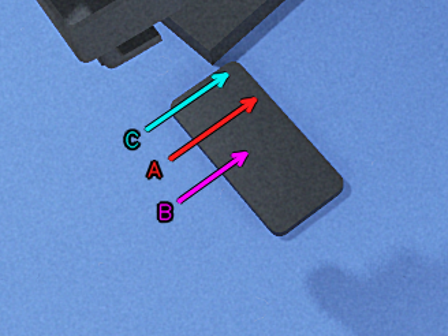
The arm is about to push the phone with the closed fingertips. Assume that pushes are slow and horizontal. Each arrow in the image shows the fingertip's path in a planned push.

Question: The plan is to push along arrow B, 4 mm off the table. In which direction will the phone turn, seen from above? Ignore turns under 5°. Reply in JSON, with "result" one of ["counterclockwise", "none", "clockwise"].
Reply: {"result": "none"}
